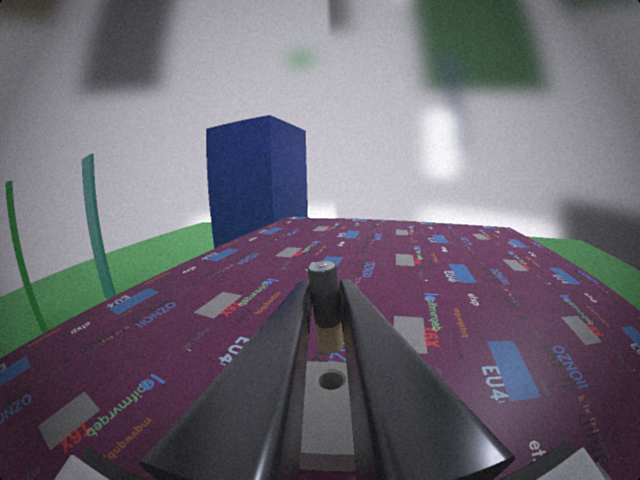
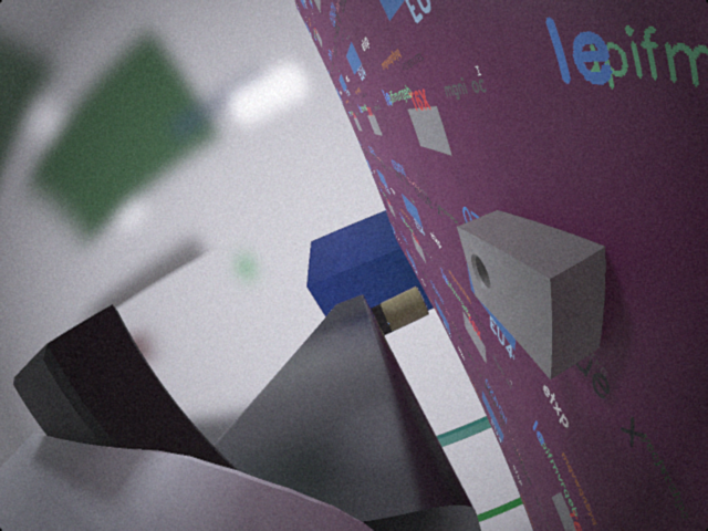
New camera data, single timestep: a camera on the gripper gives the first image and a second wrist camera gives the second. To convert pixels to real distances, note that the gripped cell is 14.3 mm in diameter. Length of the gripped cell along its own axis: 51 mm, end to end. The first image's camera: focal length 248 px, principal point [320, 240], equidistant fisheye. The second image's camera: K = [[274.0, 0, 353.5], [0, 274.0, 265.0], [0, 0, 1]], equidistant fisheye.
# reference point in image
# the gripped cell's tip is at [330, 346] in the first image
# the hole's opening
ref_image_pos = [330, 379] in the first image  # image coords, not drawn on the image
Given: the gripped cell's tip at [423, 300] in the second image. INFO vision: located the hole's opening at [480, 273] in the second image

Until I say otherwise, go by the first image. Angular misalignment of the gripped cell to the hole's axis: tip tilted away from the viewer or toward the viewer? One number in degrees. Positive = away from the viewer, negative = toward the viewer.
0
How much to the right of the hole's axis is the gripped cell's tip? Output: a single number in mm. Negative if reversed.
0
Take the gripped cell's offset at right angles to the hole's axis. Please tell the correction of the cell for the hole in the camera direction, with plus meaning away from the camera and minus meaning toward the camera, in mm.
+2 mm
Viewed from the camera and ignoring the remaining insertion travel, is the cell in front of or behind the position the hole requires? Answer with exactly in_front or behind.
in_front
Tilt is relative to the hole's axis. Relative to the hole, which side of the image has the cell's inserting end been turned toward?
Right
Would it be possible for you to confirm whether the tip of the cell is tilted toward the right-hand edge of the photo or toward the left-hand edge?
It is tilted toward the right-hand edge.
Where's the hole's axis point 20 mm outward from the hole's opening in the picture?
[330, 357]
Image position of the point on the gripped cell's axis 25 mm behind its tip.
[326, 309]
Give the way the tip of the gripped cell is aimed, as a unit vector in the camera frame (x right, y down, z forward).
[0.10, 0.96, 0.25]
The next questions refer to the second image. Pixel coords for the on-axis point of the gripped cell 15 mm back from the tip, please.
[393, 314]
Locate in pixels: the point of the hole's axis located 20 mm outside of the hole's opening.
[443, 289]
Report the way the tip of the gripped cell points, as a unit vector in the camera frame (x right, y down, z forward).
[0.89, -0.44, -0.13]
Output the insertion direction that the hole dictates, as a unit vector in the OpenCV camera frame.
[0.92, -0.37, -0.11]
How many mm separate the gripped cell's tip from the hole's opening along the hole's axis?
31 mm
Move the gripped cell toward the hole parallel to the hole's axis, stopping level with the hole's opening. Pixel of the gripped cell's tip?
[482, 274]
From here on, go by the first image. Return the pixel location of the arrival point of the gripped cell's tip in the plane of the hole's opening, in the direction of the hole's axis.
[330, 381]
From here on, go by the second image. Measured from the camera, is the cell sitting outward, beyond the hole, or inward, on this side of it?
Inward
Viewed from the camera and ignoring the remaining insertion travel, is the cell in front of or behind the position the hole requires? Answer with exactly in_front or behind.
in_front
